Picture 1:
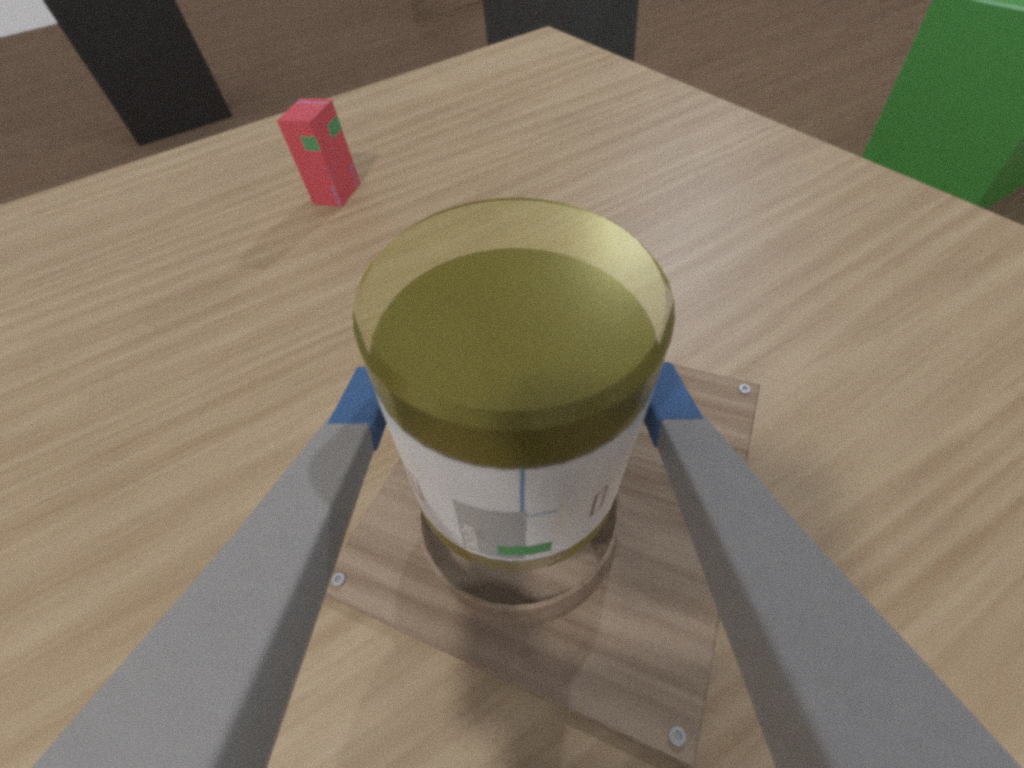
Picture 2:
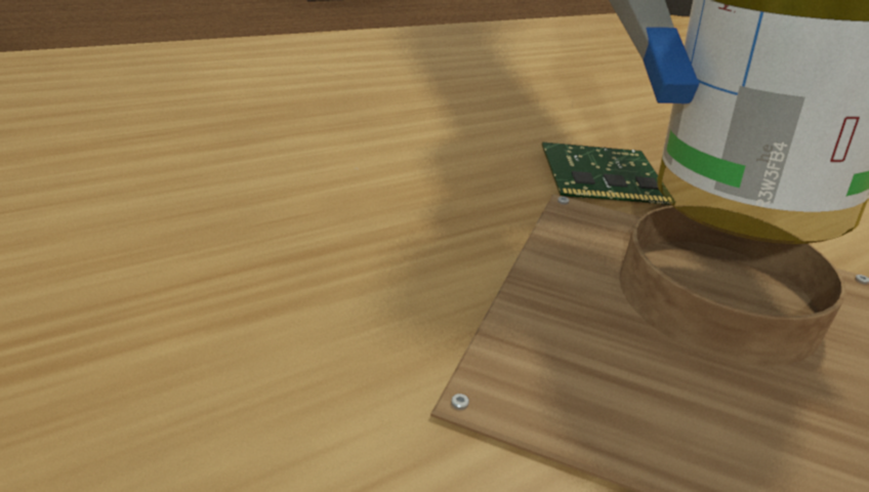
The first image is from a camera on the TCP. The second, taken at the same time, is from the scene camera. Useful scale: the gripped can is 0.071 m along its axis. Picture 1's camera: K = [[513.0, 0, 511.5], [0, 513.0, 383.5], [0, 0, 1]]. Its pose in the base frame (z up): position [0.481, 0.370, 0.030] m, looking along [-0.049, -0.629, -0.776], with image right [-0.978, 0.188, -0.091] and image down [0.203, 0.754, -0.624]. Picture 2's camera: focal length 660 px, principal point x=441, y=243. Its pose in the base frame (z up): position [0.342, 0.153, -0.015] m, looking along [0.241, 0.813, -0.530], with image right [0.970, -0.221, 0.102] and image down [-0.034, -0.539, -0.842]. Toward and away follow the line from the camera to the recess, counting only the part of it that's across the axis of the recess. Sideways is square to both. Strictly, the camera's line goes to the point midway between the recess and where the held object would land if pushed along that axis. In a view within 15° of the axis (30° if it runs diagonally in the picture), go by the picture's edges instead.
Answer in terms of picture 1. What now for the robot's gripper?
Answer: Tilt the gripped can's top 4.1° left and 3.1° away from the camera, pivoting on its leading end. Then slide it straight in.
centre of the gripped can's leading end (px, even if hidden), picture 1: x=515, y=473
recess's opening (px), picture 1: x=517, y=502
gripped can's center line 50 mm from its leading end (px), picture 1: x=514, y=362
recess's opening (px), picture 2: x=735, y=254
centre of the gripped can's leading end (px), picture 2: x=752, y=200
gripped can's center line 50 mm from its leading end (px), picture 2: x=802, y=26
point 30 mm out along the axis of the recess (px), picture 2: x=770, y=166
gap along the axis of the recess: 18.7 mm
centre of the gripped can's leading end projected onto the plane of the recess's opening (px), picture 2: x=731, y=253
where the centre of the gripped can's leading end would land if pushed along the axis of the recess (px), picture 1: x=520, y=503
